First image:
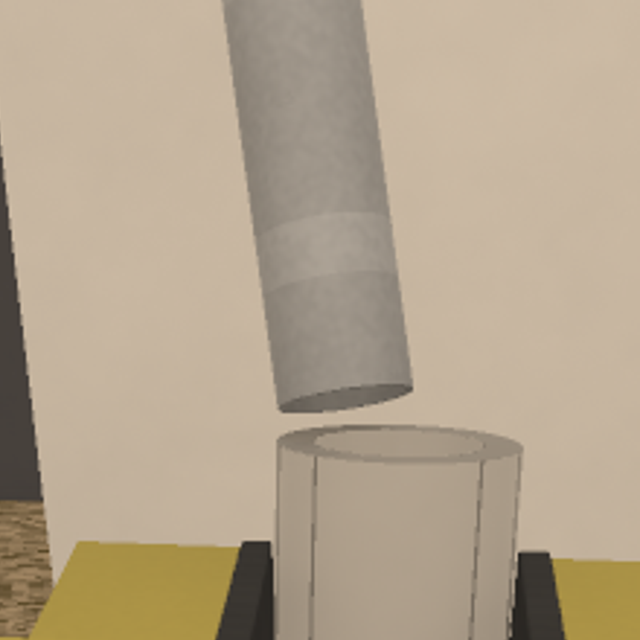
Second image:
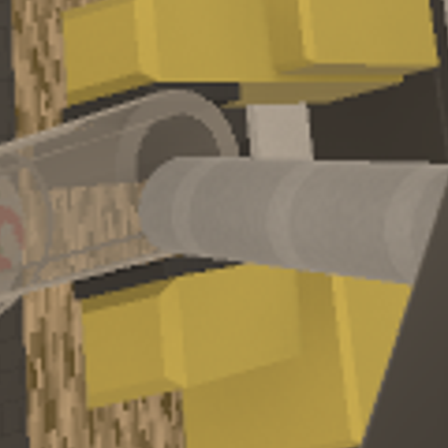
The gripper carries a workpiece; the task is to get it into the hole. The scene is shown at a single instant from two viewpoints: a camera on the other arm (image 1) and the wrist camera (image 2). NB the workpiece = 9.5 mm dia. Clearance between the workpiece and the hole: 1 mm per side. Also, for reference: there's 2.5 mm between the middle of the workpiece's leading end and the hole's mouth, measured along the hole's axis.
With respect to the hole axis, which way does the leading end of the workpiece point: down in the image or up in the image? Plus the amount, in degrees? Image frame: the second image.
8° up
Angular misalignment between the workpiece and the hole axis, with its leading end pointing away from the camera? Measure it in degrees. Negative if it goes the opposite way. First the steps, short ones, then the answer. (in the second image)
Leading end at (182, 204)
30 mm back along its center line: (331, 216)
If it were straight, that would be at (396, 143)
The difference has a component of 65.9 px closer to the camera
At about 7.67 px/mm, that's 65.9 / 7.67 = 8.6 mm
Its tail end leans asin(8.6 / 30) = 17° that way, so its leading end points farther from the camera
So: 17
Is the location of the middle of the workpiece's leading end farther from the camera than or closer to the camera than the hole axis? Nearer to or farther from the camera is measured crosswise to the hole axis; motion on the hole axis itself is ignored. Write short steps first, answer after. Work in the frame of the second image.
The second image: leading end at (182, 204), hole at (180, 168)
The first image: leading end at (345, 399), hole at (399, 442)
Let g be the gap along the axis, d the offset away from the second image's camera, and s the offset downward in the second image
s ≈ 3.5 mm
In the second image it looks -0.4 mm out along the axis: 0.66 g + 0.75 d - 0.01 s = -0.4
In the first image it looks 2.8 mm out along the axis: 0.99 g - 0.15 d - 0.02 s = 2.8
Solving: g = 2.5 mm, d = -2.7 mm
So: Closer
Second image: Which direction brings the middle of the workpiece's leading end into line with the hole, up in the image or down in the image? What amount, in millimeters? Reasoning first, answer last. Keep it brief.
Leading end at (182, 204), hole at (180, 168)
Gap along the axis ≈ 2.5 mm
Pushed straight in, it lands at (166, 208)
Its miss has a component of 34.7 px down in the image
Scale that way ≈ 9.81 px/mm
Offset = 34.7 / 9.81 = 3.5 mm
So: 3.5 mm up
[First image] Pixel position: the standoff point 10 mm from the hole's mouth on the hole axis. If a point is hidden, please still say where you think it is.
(405, 290)
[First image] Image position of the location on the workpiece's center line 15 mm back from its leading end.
(315, 182)
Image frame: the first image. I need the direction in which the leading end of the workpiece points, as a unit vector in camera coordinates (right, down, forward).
[0.14, 0.99, 0.03]
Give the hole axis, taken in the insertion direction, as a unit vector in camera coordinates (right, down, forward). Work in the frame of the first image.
[-0.01, 0.95, 0.32]
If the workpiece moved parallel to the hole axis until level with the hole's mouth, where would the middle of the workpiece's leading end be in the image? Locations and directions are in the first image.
(344, 435)
